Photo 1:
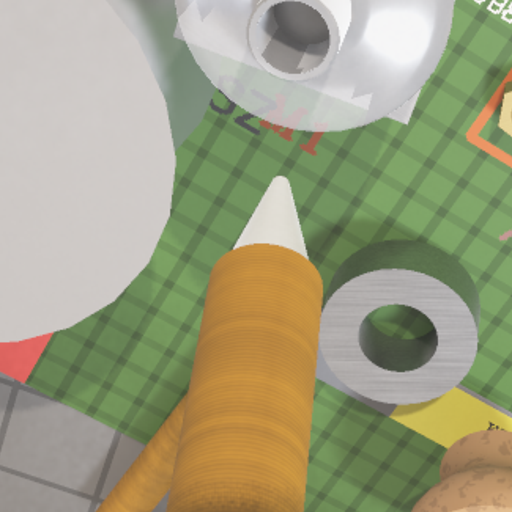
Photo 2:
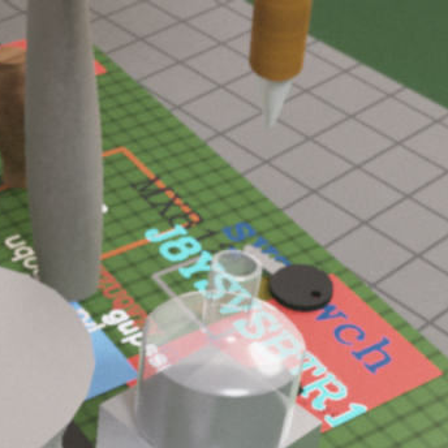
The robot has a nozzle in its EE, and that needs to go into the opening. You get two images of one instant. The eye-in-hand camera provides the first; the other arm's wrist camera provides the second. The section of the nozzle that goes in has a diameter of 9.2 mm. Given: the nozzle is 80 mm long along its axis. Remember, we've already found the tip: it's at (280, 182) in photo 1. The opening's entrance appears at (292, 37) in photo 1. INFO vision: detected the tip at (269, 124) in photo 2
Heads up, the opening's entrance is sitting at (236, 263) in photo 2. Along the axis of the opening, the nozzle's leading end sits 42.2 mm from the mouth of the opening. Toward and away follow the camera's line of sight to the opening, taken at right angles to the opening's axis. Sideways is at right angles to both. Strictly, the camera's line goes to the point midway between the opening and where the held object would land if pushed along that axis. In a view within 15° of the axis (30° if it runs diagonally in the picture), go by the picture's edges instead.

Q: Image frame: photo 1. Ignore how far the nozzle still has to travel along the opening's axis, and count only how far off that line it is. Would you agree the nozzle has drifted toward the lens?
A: No
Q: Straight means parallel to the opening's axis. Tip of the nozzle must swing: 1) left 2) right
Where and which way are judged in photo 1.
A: 2
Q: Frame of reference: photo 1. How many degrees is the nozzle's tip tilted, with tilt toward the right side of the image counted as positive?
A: -9°
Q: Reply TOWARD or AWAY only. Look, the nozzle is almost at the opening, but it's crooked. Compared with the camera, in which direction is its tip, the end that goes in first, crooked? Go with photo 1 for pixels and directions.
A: TOWARD
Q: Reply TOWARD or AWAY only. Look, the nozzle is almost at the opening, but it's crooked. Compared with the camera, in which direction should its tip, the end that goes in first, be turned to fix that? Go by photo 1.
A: AWAY
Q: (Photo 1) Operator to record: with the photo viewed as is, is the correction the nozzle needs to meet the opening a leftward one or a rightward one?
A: Leftward
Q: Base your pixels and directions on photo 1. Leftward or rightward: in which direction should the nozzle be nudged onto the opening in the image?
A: Leftward
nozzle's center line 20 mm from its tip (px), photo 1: (264, 304)
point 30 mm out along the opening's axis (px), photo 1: (258, 101)
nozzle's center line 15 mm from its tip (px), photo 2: (275, 71)
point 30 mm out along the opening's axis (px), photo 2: (254, 156)
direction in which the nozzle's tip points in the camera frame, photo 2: [-0.05, 0.55, 0.84]
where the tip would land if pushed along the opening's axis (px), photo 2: (242, 280)
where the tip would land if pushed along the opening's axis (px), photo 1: (323, 78)
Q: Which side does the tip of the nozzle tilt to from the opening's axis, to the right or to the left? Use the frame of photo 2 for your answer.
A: right
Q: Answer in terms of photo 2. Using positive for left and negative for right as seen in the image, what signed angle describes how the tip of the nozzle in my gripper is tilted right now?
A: -3°
